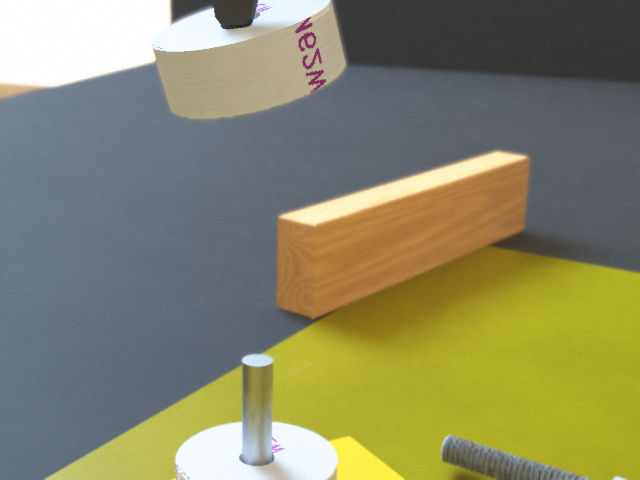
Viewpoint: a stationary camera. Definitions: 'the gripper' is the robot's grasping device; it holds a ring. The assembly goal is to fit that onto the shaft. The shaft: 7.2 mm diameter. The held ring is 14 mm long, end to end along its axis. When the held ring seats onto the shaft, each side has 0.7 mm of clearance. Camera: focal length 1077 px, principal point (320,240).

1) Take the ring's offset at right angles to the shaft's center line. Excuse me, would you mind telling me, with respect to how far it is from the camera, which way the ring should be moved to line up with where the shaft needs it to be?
Farther from the camera
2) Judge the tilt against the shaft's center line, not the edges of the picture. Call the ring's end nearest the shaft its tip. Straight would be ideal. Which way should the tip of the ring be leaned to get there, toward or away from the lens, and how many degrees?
Toward the lens, 8°
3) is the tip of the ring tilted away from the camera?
yes
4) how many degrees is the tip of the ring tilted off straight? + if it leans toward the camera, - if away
-8°
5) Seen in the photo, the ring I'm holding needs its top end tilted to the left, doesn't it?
No
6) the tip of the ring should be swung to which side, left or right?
left
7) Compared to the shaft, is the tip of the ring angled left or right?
Right.
